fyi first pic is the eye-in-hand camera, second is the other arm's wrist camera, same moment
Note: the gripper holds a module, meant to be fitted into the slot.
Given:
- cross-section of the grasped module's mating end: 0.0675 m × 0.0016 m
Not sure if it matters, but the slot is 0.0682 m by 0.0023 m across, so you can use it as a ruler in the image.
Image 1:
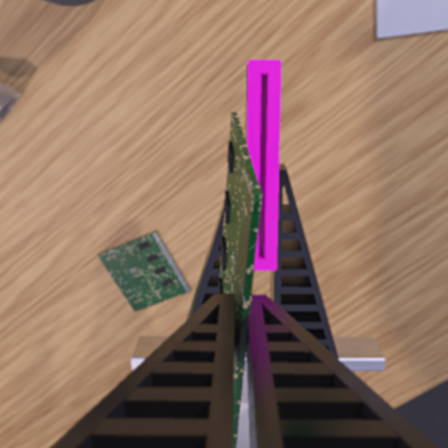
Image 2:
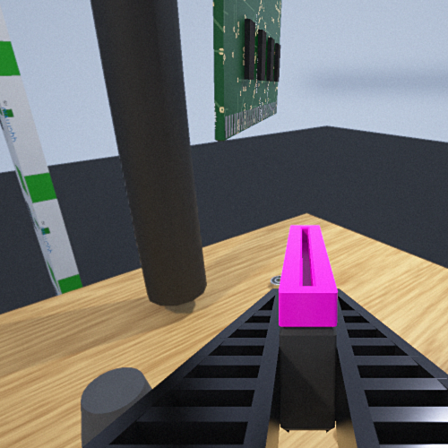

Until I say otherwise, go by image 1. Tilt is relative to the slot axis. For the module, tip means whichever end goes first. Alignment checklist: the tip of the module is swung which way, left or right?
left
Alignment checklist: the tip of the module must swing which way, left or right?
right
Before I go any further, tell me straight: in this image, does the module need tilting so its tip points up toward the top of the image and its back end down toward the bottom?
No
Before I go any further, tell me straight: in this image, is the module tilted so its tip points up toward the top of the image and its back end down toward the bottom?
Yes
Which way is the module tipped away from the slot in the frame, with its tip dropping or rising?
rising
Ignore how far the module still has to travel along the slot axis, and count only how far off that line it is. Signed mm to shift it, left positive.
-12.9 mm
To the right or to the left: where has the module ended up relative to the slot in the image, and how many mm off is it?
To the left, 12.9 mm
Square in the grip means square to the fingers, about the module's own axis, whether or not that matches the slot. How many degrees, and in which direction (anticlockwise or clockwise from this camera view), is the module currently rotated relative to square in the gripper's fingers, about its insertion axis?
4°, clockwise
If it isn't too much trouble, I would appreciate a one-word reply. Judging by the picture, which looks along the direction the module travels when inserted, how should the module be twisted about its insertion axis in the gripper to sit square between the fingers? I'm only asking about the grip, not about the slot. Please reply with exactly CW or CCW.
CCW
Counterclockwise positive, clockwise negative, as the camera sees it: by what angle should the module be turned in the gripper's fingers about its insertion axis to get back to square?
4°
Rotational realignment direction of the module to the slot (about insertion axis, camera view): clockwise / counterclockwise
counterclockwise
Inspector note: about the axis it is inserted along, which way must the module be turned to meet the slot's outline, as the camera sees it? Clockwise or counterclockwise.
counterclockwise
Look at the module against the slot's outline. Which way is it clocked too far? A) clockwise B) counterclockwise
A
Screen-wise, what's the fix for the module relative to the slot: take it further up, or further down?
Take it further up on the screen.
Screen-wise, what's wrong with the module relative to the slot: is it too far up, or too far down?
It's too far down on the screen.
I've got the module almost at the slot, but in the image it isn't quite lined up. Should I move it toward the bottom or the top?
top
